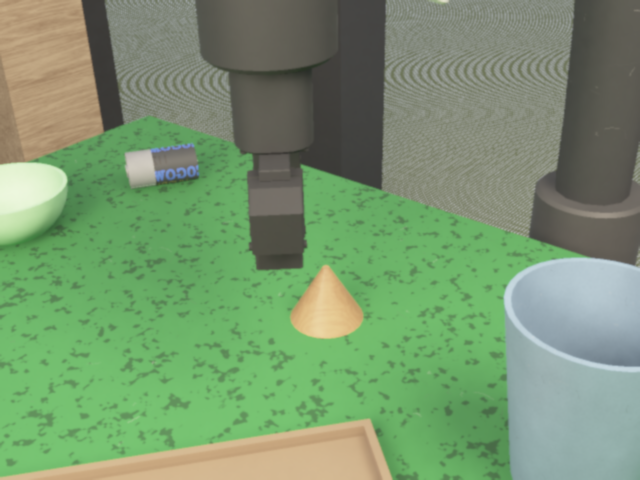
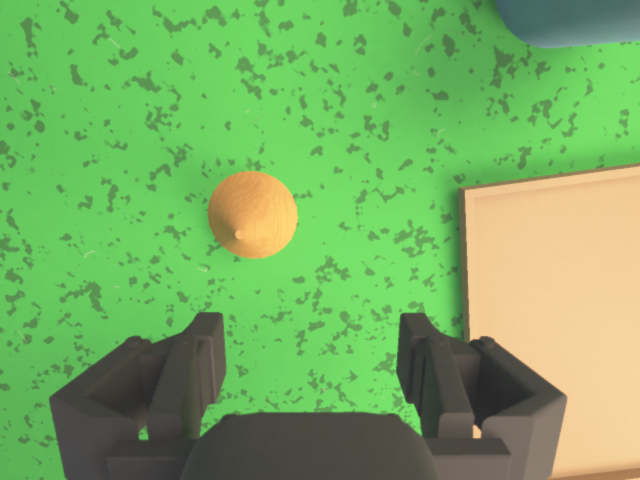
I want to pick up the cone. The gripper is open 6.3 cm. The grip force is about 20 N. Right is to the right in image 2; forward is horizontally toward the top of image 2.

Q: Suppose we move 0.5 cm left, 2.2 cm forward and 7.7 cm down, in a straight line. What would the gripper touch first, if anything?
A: The cone

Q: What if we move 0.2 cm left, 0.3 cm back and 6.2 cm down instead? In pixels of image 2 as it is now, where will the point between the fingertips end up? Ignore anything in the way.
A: (309, 286)

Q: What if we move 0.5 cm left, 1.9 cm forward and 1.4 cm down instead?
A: (299, 281)
